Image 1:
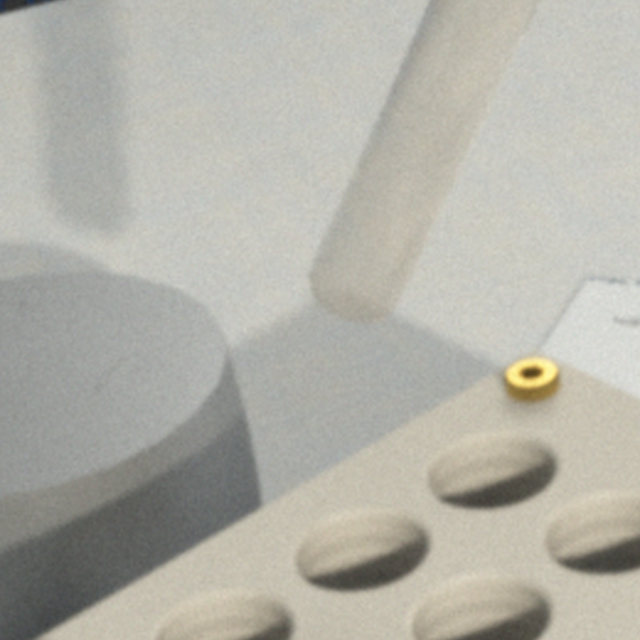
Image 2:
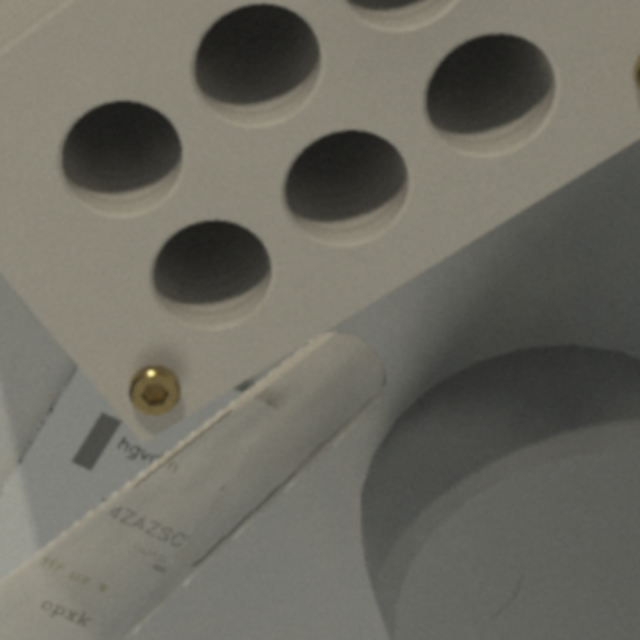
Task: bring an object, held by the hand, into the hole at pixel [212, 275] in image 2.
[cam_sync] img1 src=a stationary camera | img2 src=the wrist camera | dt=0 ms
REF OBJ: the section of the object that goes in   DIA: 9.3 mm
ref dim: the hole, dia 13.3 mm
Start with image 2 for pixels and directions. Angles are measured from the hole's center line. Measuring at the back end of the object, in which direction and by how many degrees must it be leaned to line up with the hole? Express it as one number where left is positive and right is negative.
-23.3°
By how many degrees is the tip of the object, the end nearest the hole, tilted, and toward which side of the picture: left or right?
23.3° to the right
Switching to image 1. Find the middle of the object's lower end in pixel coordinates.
(350, 295)
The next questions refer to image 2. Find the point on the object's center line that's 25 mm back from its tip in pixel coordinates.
(253, 449)
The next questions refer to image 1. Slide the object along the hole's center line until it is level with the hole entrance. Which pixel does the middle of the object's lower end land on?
(378, 483)
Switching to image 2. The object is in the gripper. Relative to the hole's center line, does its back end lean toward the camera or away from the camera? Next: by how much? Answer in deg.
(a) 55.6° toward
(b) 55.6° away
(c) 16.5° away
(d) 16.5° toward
d
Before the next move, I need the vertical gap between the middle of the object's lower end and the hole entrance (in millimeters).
22 mm
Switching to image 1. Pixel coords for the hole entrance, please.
(491, 469)
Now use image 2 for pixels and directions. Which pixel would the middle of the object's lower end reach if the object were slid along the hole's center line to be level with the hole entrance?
(316, 279)
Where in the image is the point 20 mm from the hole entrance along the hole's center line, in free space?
(226, 356)
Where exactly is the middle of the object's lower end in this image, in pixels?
(343, 373)
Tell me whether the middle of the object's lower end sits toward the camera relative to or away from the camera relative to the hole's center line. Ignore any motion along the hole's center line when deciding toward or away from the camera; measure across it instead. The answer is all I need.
Away
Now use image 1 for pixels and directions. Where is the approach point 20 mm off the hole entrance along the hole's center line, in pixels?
(469, 302)
